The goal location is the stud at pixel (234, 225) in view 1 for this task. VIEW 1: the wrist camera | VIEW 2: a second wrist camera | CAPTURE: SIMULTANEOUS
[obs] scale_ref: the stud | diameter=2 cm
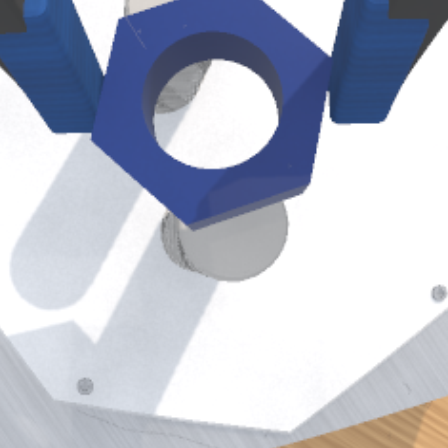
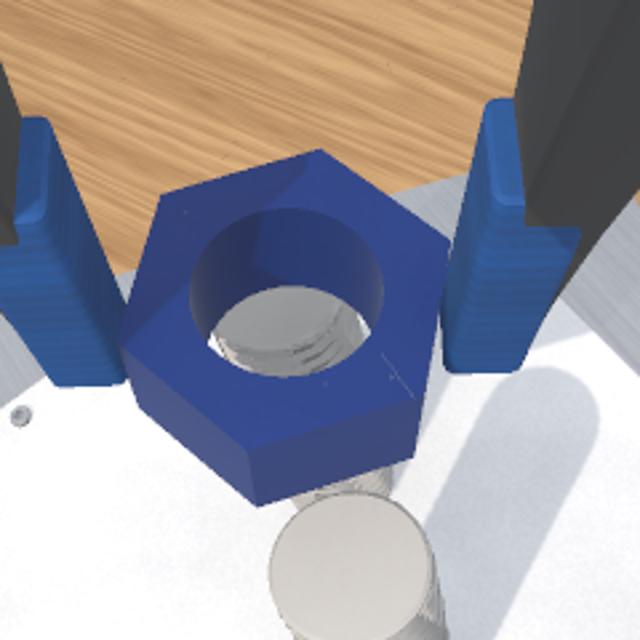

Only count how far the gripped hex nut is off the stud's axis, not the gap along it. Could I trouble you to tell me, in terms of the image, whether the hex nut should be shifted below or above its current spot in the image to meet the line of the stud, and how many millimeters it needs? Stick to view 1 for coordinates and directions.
Below, 16.9 mm
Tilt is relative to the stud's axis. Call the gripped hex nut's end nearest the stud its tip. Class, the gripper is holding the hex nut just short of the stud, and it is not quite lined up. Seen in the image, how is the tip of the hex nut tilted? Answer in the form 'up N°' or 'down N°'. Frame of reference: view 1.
down 2°
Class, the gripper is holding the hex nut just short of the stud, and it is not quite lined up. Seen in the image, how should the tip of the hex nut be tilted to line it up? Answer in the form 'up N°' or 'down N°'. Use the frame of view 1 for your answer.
up 2°
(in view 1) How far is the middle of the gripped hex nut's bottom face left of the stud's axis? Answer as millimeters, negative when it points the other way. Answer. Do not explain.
4.2
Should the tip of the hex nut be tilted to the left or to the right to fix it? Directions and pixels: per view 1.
The tip should be tilted to the left.
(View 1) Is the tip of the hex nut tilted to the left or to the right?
The tip is tilted to the right.
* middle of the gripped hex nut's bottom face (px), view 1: (215, 119)
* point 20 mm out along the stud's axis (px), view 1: (251, 221)
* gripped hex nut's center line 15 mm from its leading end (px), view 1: (212, 101)
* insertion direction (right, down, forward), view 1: [-0.13, 0.12, 0.98]
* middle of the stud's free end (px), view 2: (272, 283)
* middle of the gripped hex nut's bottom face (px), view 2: (291, 361)
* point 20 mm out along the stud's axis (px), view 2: (241, 193)
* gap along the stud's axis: 9.2 mm
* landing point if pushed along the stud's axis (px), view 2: (303, 397)
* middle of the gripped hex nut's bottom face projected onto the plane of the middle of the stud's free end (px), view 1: (210, 127)
